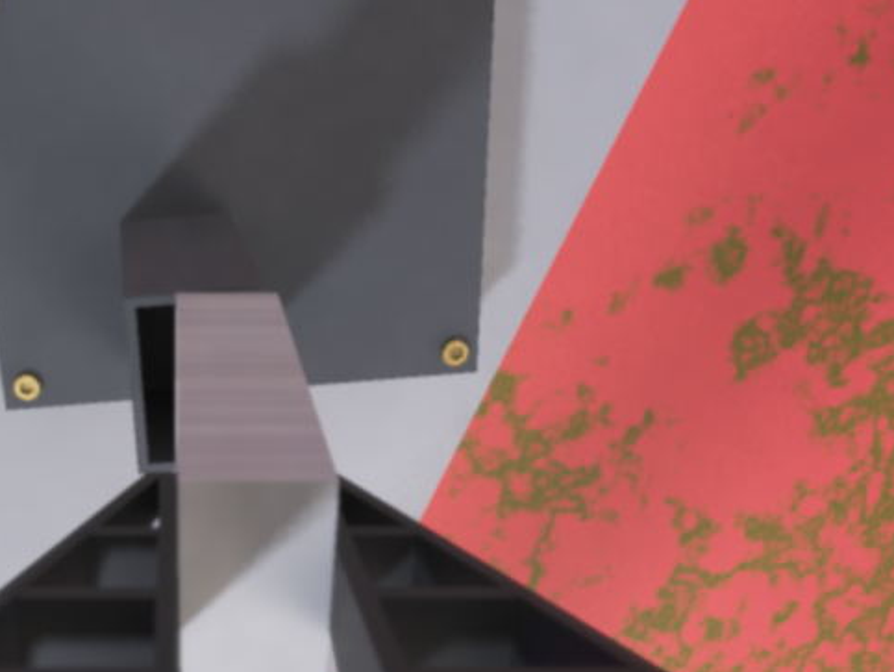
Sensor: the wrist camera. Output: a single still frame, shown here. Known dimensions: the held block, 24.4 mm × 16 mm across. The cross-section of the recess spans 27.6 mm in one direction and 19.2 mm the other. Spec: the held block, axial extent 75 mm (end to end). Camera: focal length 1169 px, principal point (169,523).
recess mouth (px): (199,383)
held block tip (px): (225,367)
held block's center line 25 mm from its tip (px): (232,421)
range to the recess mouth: 19.6 cm
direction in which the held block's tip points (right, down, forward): [0.00, -0.43, 0.90]
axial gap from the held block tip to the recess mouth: 4 mm
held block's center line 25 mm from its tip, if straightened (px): (240,422)
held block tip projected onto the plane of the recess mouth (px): (222,360)
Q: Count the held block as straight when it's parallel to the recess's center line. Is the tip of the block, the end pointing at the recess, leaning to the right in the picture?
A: Yes
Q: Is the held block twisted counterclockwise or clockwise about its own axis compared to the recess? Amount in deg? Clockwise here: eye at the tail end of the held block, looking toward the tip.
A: 4° clockwise
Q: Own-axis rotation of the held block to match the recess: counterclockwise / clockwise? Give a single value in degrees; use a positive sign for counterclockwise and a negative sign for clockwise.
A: 4
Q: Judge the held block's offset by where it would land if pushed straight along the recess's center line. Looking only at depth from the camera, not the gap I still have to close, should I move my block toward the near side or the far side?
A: Toward the far side.
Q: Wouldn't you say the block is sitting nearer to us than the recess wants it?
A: Yes
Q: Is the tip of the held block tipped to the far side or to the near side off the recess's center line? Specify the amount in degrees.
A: 1° to the far side
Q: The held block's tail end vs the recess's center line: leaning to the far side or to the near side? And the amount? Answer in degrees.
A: 1° to the near side
